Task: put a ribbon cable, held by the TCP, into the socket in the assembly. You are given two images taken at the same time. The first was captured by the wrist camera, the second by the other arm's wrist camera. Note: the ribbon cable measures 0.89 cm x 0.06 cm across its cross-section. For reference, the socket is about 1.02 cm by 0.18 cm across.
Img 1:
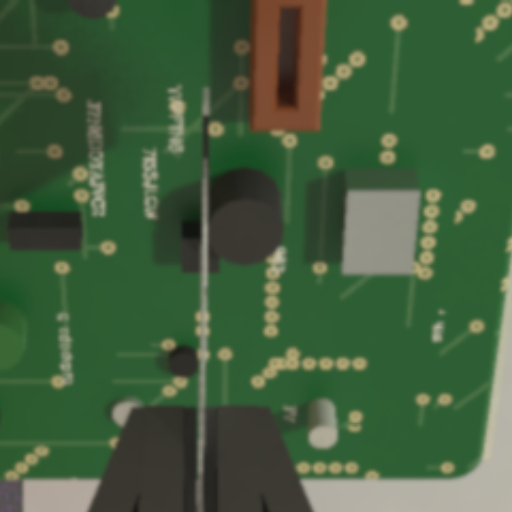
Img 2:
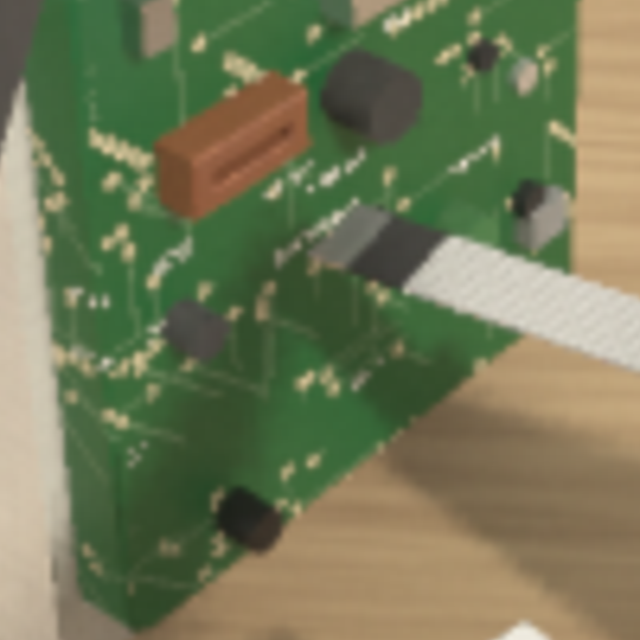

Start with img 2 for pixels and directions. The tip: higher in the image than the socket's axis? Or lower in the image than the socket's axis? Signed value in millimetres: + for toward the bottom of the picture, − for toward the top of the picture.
2.7

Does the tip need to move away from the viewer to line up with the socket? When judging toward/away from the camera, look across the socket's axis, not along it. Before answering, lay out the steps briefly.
Img 2: tip at [333, 230], socket at [254, 155]
Img 1: tip at [206, 125], socket at [287, 60]
Let g be the gap along the axis, d the offset away from img 2's camera, and s the offset downward in img 2
s ≈ 2.7 mm
In img 2 it looks 9.8 mm out along the axis: 0.82 g + 0.58 d = 9.8
In img 1 it looks -8.1 mm across the axis (right is positive): -0.8 d - 0.6 s = -8.1
Solving: g = 6.2 mm, d = 8.1 mm
Answer: No

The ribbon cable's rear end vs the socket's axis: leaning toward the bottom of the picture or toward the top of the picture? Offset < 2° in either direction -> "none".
Up

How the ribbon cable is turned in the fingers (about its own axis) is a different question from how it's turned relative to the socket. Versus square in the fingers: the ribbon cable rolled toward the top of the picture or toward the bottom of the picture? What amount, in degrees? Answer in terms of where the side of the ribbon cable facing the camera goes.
0°

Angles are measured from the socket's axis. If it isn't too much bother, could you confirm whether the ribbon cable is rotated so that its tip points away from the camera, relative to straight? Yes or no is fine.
No
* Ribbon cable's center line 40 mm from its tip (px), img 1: [201, 454]
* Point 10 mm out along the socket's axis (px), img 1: [291, 109]
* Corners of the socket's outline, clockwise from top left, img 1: [279, 8], [299, 8], [295, 109], [276, 109]
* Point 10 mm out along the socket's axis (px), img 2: [335, 197]
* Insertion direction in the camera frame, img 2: [-0.80, -0.36, 0.48]
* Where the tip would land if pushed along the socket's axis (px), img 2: [284, 204]
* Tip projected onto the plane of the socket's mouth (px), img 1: [206, 95]

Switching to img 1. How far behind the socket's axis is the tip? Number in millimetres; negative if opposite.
3.1

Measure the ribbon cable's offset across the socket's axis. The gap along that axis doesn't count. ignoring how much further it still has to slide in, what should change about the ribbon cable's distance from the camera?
make it closer
